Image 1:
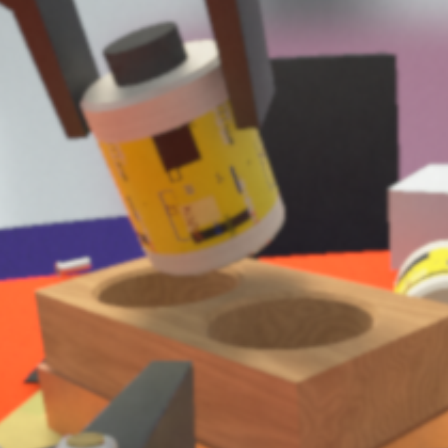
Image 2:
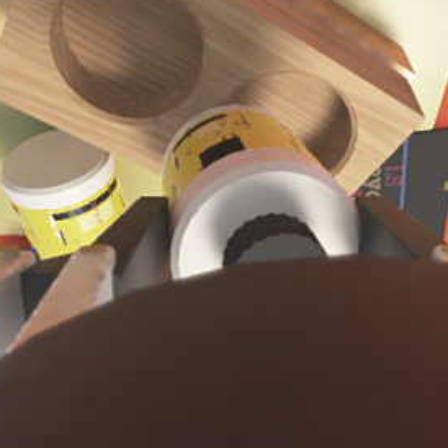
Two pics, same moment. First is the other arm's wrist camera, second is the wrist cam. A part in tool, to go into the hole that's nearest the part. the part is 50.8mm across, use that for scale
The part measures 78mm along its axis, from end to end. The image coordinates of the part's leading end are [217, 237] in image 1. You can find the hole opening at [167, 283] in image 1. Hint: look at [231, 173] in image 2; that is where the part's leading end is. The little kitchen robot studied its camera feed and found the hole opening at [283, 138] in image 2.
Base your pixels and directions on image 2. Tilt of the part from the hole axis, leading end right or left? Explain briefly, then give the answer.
Leading end at [231, 173]
50 mm back along its center line: [259, 232]
If it were straight, that would be at [230, 277]
The difference has a component of 31.5 px right
At about 3.48 px/mm, that's 31.5 / 3.48 = 9.1 mm
Its rear end leans asin(9.1 / 50) = 10° that way, so its leading end points left
=> left
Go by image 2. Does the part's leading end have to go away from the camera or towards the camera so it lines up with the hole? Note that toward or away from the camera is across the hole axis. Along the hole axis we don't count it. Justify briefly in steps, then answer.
Image 2: leading end at [231, 173], hole at [283, 138]
Image 1: leading end at [217, 237], hole at [167, 283]
Let g be the gap along the axis, d the offset away from image 2's camera, and s the offset to the right in image 2
s ≈ -19.4 mm
In image 2 it looks 10.3 mm out along the axis: 0.56 g + 0.83 d + 0.07 s = 10.3
In image 1 it looks 14.4 mm out along the axis: 0.96 g + 0.26 d + 0.1 s = 14.4
Solving: g = 16.2 mm, d = 3.1 mm
=> towards
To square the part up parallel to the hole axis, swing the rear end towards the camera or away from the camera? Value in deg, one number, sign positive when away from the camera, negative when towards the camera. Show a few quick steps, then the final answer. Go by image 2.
Leading end at [231, 173]
50 mm back along its center line: [259, 232]
If it were straight, that would be at [230, 277]
The difference has a component of 35.8 px towards the camera
At about 2.44 px/mm, that's 35.8 / 2.44 = 14.7 mm
Its rear end leans asin(14.7 / 50) = 17° that way, so its leading end points away from the camera
=> 17
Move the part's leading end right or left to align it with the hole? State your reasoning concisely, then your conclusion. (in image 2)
Leading end at [231, 173], hole at [283, 138]
Gap along the axis ≈ 16.0 mm
Pushed straight in, it lands at [232, 148]
Its miss has a component of 51.2 px left
Scale that way ≈ 2.64 px/mm
Offset = 51.2 / 2.64 = 19.4 mm
=> right
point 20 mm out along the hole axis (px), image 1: [161, 230]
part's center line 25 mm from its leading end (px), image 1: [193, 176]
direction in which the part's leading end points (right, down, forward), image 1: [0.28, 0.73, 0.62]
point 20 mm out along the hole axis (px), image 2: [286, 170]
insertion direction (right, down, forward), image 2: [0.00, -0.68, 0.74]
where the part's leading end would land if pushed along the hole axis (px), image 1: [220, 280]
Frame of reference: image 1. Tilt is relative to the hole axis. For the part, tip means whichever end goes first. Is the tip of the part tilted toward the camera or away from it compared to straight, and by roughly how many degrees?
Away from the camera, 13°
